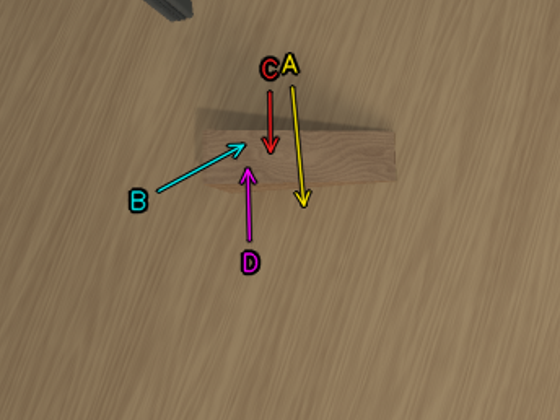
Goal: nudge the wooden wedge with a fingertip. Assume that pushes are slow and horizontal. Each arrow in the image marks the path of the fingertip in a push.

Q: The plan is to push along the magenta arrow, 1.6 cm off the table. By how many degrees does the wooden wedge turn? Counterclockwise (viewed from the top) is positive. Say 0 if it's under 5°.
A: -22

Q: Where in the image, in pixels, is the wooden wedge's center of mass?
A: (282, 160)

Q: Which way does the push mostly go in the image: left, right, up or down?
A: up

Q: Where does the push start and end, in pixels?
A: From (249, 240) to (247, 169)
